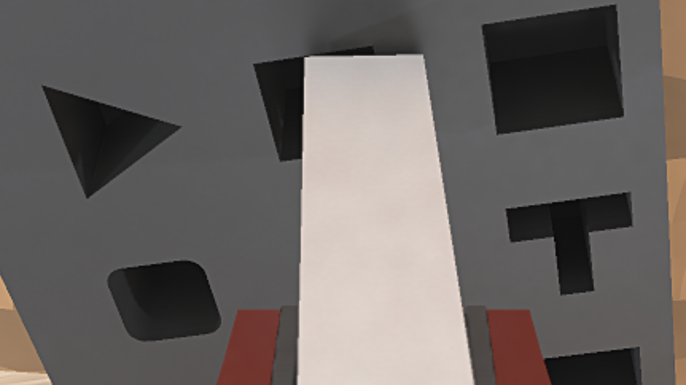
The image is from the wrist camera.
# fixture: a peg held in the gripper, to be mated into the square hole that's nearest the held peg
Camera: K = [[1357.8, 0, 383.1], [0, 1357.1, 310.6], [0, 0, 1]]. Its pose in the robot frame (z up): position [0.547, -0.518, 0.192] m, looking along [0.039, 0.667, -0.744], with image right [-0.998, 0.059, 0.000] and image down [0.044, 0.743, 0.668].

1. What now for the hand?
Swing the peg's rear end 8° away from the camera, pivoting on its leading end. Twist it 10° counterclockwise, as seen from its rear end. Move the peg 6.1 mm left and 1.6 mm away from the camera. Then push it straight in.
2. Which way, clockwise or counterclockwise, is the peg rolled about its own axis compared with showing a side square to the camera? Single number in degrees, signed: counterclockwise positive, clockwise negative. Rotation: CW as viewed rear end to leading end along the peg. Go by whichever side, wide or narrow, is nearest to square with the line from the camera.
-3
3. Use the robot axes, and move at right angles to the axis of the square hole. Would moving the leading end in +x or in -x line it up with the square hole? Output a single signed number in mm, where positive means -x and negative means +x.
-6.2
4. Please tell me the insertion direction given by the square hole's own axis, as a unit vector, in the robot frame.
[0.00, 0.00, -1.00]
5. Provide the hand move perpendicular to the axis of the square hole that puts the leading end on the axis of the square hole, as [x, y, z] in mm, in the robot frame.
[6.2, 0.9, 0.0]
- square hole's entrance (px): (324, 105)
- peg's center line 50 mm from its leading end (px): (375, 290)
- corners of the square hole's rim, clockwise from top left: (252, 63), (372, 45), (393, 145), (279, 162)
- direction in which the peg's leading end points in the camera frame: [-0.04, -0.57, 0.82]
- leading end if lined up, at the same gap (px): (324, 115)
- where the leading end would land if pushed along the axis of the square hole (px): (364, 98)
